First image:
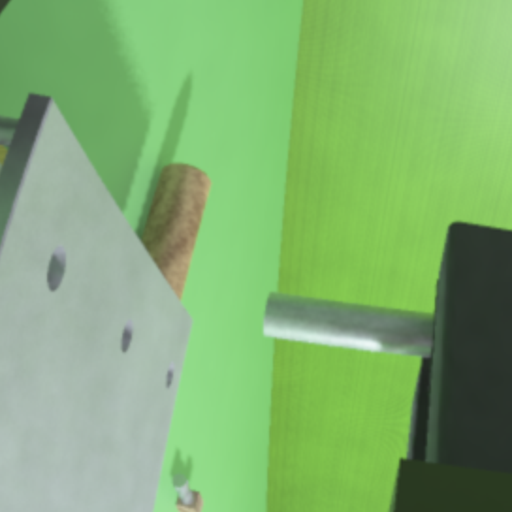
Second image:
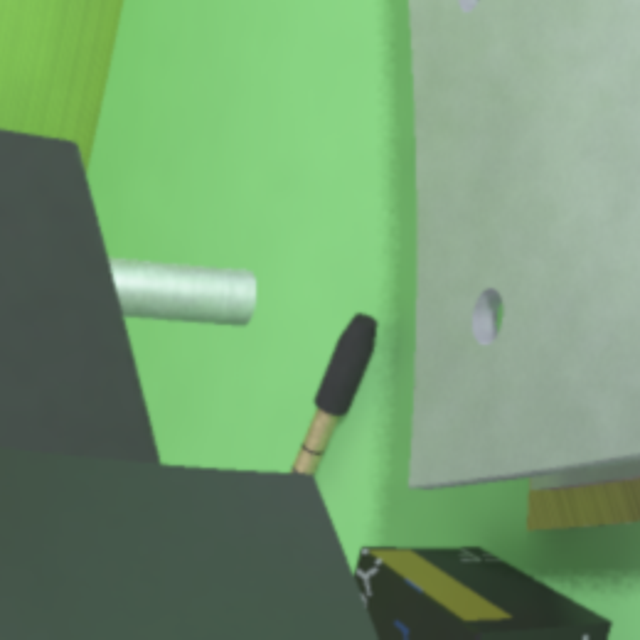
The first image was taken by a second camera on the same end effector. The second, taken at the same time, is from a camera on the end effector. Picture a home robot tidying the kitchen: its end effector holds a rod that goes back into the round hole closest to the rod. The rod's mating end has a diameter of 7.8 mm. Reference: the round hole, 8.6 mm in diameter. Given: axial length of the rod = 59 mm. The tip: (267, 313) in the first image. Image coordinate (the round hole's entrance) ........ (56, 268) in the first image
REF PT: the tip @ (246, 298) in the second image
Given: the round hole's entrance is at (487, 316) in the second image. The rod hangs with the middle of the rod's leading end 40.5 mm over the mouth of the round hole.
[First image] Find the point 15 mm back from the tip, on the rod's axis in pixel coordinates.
(353, 325)

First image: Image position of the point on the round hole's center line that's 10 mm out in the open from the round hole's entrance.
(106, 280)

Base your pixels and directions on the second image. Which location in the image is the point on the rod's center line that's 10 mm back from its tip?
(178, 292)

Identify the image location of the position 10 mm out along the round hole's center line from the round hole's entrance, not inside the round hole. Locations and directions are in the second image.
(433, 311)

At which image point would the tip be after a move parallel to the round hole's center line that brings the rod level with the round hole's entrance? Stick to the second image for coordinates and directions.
(488, 323)

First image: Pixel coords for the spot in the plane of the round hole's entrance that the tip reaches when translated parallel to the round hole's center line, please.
(54, 267)

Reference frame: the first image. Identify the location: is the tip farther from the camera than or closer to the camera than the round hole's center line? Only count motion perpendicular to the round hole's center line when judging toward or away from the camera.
closer

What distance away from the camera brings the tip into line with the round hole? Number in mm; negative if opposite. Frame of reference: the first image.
+1

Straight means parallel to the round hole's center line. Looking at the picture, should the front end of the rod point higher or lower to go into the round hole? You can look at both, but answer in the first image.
higher

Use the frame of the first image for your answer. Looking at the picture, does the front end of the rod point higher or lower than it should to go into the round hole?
lower

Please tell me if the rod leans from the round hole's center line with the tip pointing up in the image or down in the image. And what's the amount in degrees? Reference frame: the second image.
2.5° up

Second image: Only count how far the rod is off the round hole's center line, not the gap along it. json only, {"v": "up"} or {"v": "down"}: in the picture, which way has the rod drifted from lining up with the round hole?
{"v": "down"}

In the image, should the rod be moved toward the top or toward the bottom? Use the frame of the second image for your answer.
Top
